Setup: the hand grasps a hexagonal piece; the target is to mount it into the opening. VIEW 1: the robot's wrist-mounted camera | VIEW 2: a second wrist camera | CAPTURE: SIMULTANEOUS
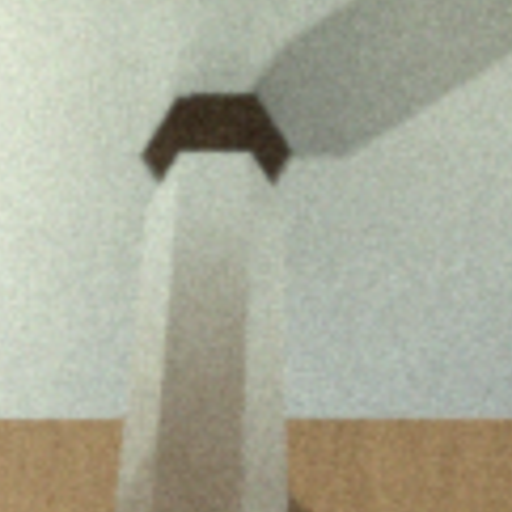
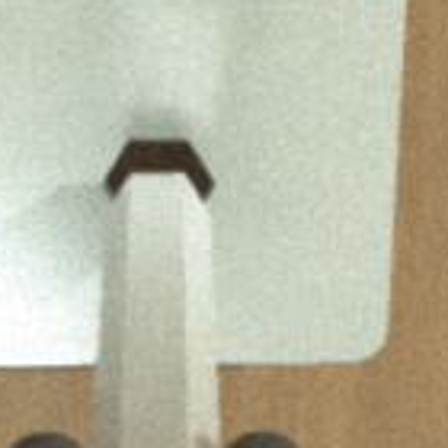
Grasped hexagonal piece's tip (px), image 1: (215, 207)
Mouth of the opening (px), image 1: (217, 156)
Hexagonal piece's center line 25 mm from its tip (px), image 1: (209, 332)
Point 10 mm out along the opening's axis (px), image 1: (215, 199)
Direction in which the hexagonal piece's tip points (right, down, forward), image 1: [0.03, -0.51, 0.86]
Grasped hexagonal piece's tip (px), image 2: (157, 214)
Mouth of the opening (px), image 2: (158, 184)
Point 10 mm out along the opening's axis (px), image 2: (157, 218)
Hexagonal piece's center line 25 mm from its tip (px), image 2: (156, 310)
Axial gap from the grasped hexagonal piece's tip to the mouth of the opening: 10.2 mm
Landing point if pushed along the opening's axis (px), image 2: (158, 179)
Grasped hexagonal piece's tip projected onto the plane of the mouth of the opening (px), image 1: (217, 162)
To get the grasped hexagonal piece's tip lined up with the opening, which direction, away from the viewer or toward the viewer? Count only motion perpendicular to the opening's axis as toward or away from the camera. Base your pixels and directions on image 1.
Toward
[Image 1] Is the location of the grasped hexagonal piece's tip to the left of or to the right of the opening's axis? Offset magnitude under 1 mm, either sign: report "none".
none
